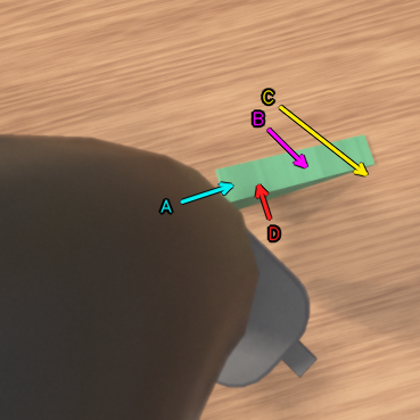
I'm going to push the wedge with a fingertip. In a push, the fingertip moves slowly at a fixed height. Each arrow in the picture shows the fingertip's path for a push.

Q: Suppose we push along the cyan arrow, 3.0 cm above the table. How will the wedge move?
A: It slides along with almost no turn.
